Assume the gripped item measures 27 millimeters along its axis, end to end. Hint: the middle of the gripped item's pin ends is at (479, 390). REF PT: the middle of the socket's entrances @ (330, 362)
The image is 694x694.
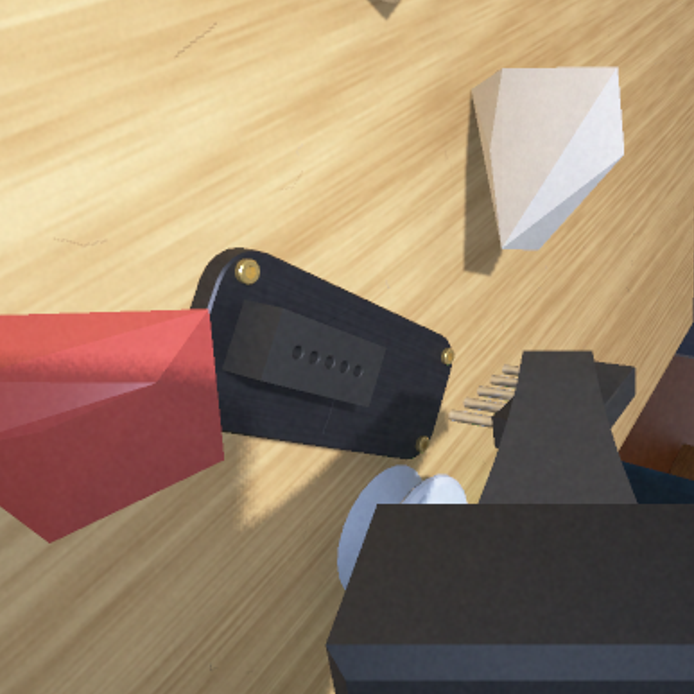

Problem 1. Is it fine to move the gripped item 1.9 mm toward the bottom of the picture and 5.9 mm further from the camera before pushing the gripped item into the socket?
Not yet. Swing the gripped item's tail end 4 deg toward the bottom of the picture, pivoting on its leading end. Roll it 36 deg clockwise, as seen from its tail end. Then make that move, and guide it straight in.
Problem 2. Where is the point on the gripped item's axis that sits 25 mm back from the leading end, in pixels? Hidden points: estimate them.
(602, 410)
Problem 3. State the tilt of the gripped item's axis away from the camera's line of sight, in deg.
61 deg
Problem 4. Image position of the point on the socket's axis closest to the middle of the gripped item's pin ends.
(491, 404)
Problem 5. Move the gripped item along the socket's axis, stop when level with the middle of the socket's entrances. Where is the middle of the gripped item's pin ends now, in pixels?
(314, 349)
